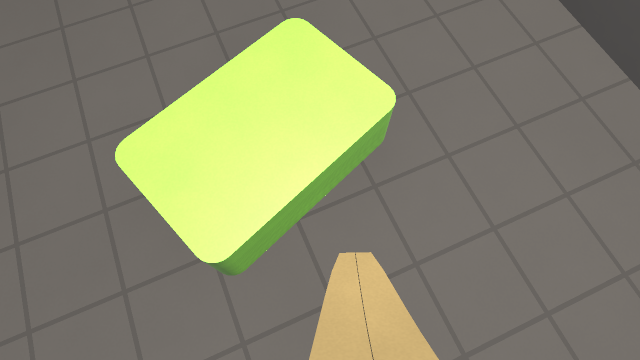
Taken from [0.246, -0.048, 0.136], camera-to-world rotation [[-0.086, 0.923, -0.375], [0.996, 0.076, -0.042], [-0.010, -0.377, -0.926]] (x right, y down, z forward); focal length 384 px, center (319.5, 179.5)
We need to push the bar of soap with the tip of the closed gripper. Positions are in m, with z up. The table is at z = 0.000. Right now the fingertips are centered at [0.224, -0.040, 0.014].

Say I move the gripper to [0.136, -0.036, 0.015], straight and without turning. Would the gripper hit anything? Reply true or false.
true

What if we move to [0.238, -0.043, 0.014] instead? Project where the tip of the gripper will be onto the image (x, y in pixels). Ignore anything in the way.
[342, 311]

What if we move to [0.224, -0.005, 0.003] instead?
[457, 278]

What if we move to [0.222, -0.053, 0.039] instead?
[314, 236]
